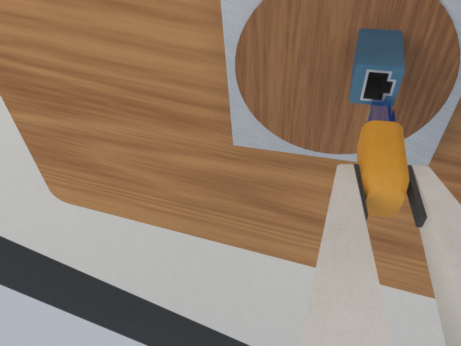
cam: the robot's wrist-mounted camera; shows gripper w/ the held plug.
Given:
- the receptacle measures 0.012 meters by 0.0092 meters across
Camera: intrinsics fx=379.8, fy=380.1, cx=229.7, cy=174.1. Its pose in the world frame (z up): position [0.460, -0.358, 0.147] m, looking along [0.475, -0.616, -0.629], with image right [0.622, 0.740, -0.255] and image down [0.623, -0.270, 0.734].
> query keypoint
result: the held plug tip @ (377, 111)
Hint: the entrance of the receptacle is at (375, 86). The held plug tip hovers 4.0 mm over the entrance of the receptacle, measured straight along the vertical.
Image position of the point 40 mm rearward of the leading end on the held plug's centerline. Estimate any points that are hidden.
(382, 191)

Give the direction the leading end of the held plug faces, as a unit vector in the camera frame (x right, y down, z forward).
[0.21, -0.74, 0.64]

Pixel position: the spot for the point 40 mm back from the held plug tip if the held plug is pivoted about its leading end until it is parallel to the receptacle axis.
(375, 190)

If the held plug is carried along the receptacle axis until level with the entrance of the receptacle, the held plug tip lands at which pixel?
(377, 105)

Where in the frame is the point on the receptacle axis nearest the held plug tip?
(375, 92)

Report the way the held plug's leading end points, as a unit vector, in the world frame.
[-0.03, -0.04, -1.00]

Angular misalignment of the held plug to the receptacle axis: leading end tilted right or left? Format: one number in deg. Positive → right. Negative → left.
-3

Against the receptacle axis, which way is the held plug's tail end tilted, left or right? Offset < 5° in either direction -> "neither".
neither

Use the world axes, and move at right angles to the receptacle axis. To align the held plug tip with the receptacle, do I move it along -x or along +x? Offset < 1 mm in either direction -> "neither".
-x

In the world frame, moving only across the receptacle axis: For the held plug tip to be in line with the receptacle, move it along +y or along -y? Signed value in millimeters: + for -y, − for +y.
-3.1

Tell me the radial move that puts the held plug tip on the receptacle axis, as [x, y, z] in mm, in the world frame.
[-8.4, 3.1, 0.0]

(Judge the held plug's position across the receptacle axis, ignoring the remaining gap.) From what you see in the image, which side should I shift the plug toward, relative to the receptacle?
The left

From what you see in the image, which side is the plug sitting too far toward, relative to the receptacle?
The right

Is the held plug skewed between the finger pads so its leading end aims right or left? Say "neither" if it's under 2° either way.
Right

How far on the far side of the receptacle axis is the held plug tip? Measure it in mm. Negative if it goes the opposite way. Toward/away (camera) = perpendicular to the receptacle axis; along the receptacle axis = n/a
+8.9
